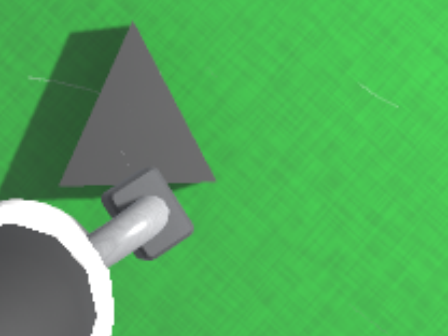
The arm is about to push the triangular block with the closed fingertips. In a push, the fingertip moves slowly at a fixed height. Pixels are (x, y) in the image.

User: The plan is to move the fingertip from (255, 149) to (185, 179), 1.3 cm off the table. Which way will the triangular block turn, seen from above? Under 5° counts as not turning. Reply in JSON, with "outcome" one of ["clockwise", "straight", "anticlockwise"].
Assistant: {"outcome": "clockwise"}

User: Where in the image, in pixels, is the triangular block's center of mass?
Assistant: (135, 129)

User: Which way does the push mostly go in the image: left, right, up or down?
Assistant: left
